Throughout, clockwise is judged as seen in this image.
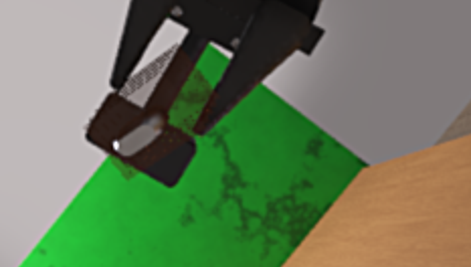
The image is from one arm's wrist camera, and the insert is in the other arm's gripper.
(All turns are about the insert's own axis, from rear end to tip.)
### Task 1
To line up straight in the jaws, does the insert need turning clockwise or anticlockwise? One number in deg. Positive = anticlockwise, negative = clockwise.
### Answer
+24
